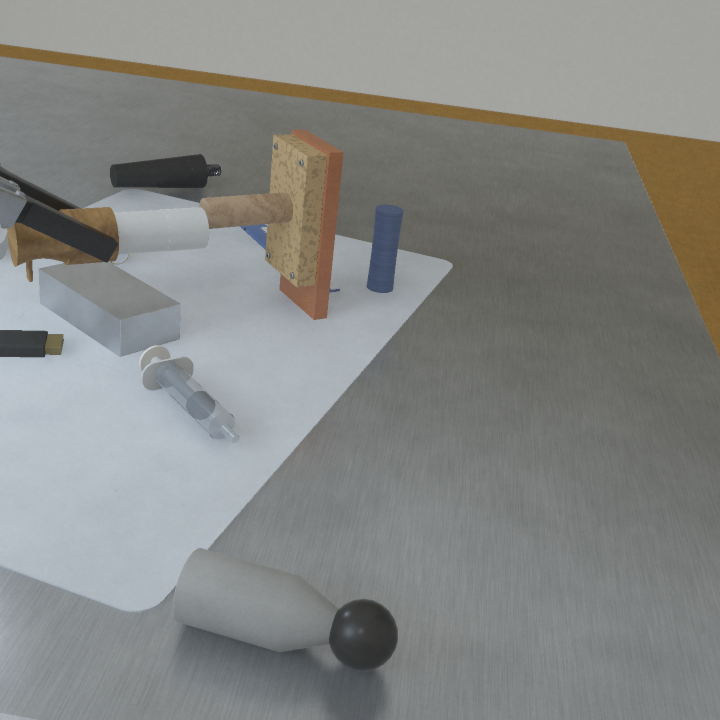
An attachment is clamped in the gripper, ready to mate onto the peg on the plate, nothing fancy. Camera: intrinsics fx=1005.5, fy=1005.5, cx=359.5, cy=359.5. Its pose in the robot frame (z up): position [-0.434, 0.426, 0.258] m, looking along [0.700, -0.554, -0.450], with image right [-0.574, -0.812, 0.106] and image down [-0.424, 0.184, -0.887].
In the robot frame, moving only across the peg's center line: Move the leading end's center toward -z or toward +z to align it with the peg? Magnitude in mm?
8.1 mm +z

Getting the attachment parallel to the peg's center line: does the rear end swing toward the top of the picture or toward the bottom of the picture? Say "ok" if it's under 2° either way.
ok

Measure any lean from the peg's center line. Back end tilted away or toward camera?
away

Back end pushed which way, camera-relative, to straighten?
Toward the camera.

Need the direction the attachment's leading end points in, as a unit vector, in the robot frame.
[-0.13, -0.99, 0.00]

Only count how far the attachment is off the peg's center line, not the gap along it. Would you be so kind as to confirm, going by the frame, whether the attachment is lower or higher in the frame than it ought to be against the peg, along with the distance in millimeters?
Lower, 7.9 mm

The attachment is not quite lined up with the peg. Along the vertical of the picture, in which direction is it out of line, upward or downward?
Downward

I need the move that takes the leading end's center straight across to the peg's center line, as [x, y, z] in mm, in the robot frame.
[0.8, -0.1, 8.1]

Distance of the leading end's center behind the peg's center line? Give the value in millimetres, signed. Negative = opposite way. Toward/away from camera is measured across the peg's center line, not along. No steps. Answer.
2.1
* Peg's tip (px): [204, 213]
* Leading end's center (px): [202, 228]
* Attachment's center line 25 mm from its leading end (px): [159, 230]
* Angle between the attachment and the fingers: 31°
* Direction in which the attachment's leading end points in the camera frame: [0.88, -0.13, 0.46]
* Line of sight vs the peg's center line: 69°
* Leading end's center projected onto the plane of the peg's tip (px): [204, 227]
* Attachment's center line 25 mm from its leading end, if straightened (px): [160, 231]
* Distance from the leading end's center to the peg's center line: 8.2 mm
